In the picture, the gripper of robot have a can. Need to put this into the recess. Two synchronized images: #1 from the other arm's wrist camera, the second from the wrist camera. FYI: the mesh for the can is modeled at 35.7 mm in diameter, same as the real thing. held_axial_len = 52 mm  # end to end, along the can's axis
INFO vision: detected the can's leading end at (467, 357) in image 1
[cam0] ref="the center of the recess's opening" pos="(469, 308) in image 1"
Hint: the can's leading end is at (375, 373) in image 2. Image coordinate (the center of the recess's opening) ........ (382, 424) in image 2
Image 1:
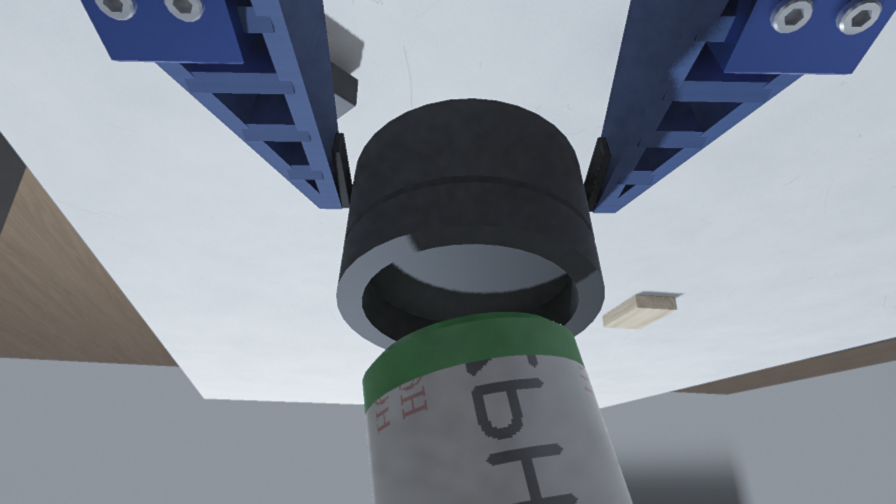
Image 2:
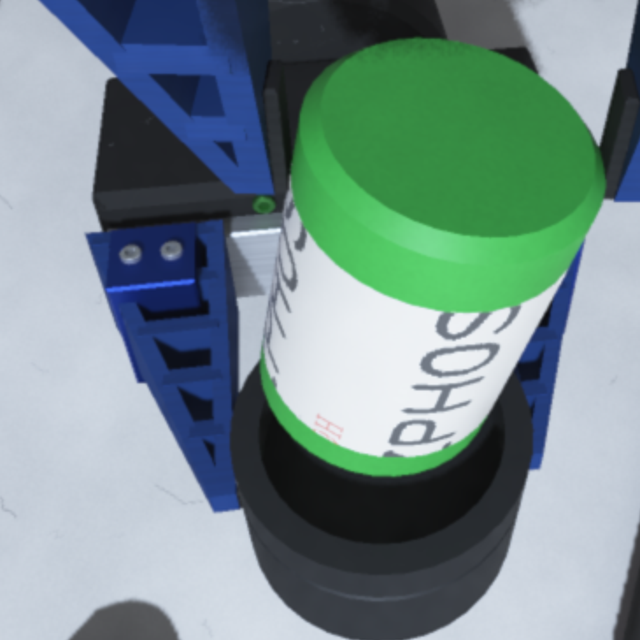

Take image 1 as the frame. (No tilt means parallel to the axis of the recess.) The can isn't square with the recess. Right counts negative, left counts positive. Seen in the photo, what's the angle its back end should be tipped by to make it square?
10°
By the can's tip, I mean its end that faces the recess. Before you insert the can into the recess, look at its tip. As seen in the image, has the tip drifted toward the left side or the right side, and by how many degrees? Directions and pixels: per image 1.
The left side, 10 degrees
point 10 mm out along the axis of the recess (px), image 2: (382, 391)
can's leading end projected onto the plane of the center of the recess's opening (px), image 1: (466, 301)
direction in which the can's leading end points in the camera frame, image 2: [-0.22, 0.64, 0.74]
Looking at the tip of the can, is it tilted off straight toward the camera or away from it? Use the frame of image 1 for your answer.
Toward
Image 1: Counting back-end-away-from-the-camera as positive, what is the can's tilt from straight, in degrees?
3 degrees
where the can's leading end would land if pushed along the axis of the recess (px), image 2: (376, 410)
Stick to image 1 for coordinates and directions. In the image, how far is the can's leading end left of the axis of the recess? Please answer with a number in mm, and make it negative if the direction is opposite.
0.5
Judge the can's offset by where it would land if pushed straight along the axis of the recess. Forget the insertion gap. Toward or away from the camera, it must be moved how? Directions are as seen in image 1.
Away from the camera
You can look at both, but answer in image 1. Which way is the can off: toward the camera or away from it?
Toward the camera, 2.7 mm.
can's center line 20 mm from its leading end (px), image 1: (495, 484)
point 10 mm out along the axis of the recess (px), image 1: (470, 359)
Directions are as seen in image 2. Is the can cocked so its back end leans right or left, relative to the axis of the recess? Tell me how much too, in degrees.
right, 11°
